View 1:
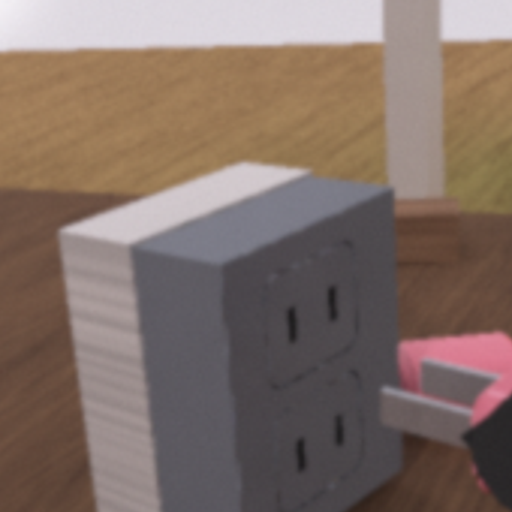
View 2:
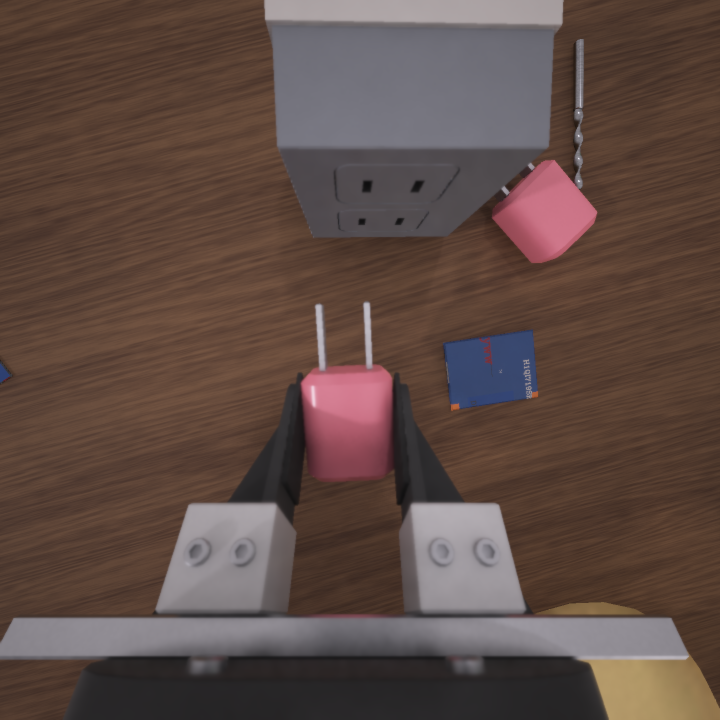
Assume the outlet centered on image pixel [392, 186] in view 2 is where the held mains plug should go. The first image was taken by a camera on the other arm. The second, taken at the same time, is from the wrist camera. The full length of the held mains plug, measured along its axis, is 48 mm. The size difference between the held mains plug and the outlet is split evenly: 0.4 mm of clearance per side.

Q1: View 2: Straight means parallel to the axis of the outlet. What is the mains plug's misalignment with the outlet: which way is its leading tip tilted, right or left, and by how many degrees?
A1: Left, 2 degrees
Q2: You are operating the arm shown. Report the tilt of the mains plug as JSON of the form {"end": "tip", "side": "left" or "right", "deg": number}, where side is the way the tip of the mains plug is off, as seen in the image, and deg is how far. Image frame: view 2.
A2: {"end": "tip", "side": "left", "deg": 2}
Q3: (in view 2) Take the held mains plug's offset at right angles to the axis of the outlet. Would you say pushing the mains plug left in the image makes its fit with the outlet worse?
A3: Yes
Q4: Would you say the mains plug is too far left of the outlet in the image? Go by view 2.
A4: Yes
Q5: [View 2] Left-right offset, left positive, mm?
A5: 13.4 mm
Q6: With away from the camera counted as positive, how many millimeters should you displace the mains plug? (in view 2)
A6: -2.9 mm
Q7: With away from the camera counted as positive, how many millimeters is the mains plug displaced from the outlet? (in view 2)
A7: 2.9 mm
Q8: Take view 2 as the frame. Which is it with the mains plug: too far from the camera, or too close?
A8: Too far from the camera, 2.9 mm.
